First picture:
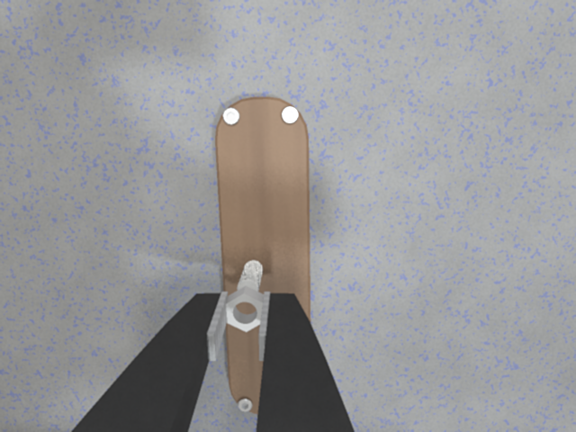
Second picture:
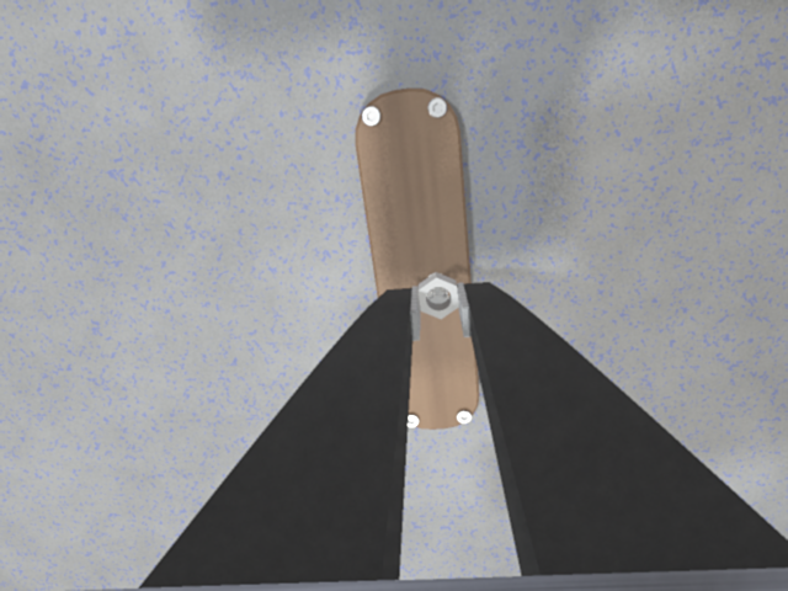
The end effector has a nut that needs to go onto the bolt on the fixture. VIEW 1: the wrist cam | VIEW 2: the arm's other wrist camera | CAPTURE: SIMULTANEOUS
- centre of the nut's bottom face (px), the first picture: (247, 303)
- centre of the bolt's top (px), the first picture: (247, 289)
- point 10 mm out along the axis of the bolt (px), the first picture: (243, 305)
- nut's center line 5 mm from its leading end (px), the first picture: (245, 312)
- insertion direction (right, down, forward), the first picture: [0.00, -0.19, 0.98]
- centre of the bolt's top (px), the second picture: (438, 305)
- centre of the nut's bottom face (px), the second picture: (438, 292)
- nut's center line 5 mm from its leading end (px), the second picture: (438, 298)
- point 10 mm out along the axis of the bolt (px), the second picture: (439, 321)
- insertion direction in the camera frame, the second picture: [0.05, -0.38, 0.92]
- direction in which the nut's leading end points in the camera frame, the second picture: [0.05, -0.33, 0.94]
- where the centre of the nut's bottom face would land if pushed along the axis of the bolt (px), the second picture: (438, 291)
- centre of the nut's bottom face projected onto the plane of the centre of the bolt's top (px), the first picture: (247, 303)
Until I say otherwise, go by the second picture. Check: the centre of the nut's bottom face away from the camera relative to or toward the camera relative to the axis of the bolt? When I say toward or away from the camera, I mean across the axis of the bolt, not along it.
toward
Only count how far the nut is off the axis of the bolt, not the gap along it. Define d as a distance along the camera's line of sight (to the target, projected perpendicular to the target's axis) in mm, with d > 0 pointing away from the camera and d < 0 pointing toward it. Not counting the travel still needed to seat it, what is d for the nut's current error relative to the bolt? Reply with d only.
-4.0
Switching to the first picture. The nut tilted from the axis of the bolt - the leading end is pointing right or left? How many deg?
left, 1°
